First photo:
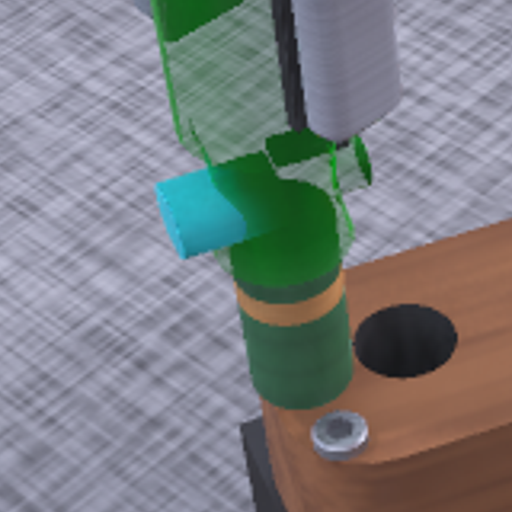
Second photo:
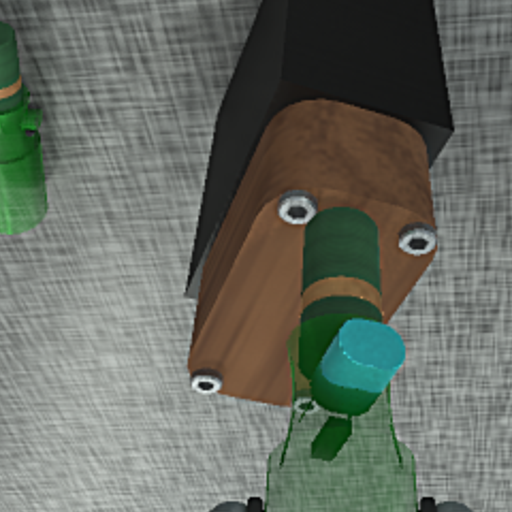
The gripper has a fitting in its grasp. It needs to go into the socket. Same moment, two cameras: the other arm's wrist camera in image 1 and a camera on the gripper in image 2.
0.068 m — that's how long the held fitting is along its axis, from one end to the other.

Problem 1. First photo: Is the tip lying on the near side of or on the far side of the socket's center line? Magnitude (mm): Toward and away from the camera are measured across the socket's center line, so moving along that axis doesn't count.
Near side, 8.7 mm

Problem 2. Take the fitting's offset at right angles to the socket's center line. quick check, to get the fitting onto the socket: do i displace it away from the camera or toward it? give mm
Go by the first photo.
away from the camera, 8.7 mm

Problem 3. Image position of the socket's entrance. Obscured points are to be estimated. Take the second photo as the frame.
[339, 264]

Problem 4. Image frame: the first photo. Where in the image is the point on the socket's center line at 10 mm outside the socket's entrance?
[399, 280]

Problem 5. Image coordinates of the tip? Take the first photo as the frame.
[303, 374]

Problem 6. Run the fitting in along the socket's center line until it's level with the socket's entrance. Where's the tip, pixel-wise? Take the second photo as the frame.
[341, 207]

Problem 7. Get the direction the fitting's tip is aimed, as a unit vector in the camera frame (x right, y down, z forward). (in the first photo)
[0.08, 0.63, 0.77]

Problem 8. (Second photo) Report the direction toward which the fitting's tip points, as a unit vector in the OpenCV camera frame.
[0.00, -0.62, 0.79]

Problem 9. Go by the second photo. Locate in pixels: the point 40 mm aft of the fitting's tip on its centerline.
[341, 476]

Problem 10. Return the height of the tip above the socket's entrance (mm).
5.1 mm

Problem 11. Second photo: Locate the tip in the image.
[341, 230]

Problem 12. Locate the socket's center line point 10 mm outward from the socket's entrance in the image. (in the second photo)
[339, 311]

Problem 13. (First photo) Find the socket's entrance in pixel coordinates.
[404, 340]

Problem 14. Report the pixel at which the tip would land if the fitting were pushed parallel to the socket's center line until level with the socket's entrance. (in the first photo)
[307, 404]

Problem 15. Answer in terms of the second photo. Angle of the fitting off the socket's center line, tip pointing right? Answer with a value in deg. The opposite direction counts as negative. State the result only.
0
